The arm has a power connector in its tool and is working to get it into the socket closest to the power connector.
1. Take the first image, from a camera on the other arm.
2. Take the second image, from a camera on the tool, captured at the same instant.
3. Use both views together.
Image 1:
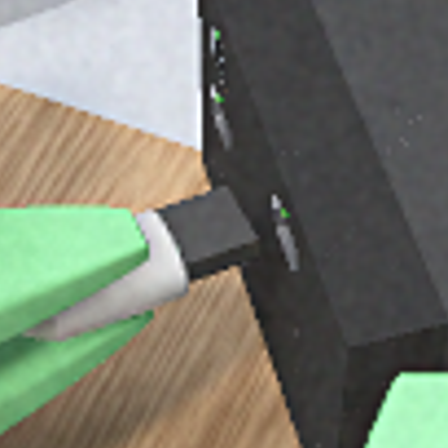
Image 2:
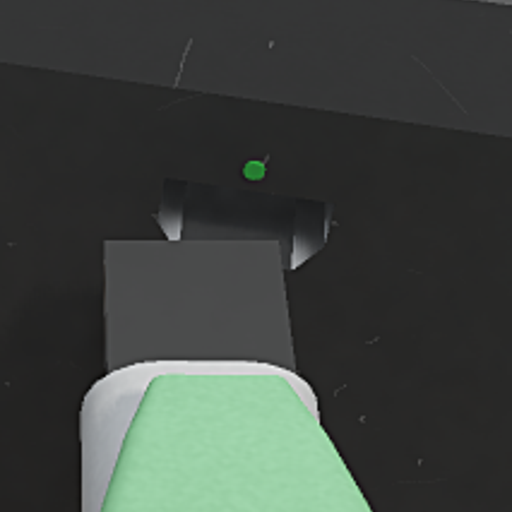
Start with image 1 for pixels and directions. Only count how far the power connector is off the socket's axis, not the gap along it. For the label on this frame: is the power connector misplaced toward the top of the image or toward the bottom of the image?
Top
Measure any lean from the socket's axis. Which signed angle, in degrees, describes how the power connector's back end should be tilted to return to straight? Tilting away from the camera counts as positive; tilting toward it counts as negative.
+5°
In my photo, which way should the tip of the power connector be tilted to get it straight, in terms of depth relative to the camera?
Toward the camera
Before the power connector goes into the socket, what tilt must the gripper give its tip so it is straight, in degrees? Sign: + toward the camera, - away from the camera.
+5°
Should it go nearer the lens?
Yes
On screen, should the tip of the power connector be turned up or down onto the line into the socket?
down
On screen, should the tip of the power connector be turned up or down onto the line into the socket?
down
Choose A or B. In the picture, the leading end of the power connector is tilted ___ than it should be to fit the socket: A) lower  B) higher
B
